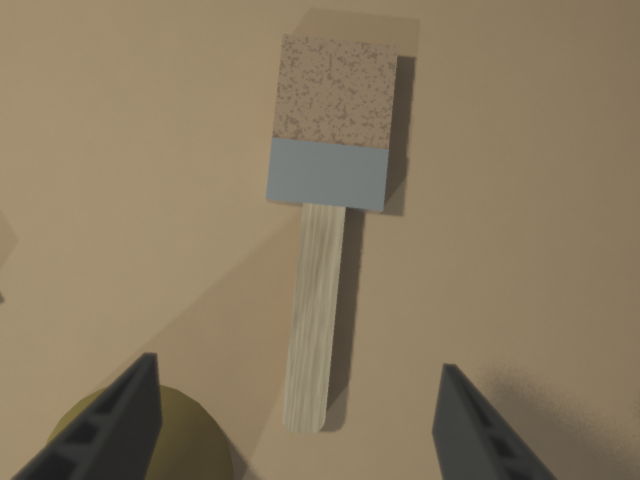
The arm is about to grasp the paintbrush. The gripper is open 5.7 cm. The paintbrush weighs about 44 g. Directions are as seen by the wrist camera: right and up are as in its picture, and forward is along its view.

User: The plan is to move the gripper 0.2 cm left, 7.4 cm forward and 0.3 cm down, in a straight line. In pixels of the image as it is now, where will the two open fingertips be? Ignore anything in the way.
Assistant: (219, 337) and (383, 343)

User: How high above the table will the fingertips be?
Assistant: 4.8 cm

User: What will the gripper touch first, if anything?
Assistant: Nothing
